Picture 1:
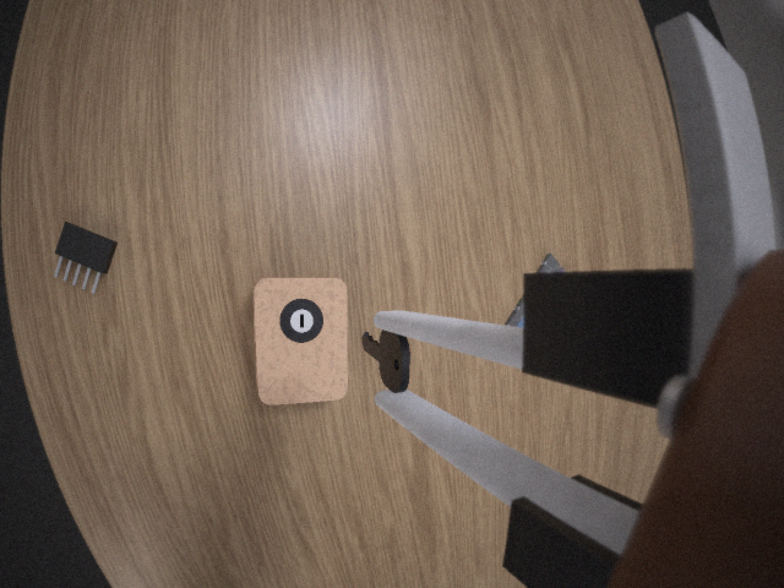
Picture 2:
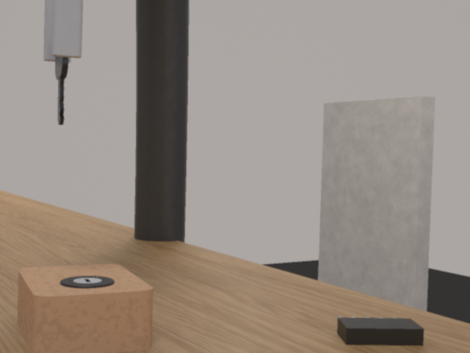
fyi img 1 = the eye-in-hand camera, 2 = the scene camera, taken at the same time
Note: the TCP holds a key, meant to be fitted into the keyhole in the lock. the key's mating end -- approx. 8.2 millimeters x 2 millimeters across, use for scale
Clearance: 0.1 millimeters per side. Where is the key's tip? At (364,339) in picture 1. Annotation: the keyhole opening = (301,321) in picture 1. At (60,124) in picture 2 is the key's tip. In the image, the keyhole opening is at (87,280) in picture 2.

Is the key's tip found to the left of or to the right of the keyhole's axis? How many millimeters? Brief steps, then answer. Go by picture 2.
Leading end at (60,124), keyhole at (87,280)
Gap along the axis ≈ 78.7 mm
Pushed straight in, it lands at (57,282)
Its miss has a component of 29.7 px to the left
Scale that way ≈ 2.04 px/mm
Offset = 29.7 / 2.04 = 14.6 mm
So: 14.6 mm left

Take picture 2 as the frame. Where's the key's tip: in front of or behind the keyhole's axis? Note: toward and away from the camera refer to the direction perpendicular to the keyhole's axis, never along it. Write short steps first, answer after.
Leading end at (60,124), keyhole at (87,280)
Gap along the axis ≈ 78.7 mm
Pushed straight in, it lands at (57,282)
Its miss has a component of 1.4 px toward the viewer
Scale that way ≈ 0.39 px/mm
Offset = 1.4 / 0.39 = 3.6 mm
So: in front
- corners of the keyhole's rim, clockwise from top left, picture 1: (300,314), (303,314), (303,327), (300,327)
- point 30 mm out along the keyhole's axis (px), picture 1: (310,327)
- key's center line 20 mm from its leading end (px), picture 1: (380,350)
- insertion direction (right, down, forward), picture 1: [-0.37, -0.05, 0.93]
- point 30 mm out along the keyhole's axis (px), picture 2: (88,222)
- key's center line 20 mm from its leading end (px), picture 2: (61,84)
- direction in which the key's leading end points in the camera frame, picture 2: [-0.01, 1.00, -0.01]
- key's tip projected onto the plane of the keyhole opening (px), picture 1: (325,318)

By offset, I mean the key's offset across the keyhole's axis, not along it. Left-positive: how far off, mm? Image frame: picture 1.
-15.0 mm

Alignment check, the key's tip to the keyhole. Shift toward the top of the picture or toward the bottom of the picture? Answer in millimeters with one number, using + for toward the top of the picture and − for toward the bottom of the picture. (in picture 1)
-0.8
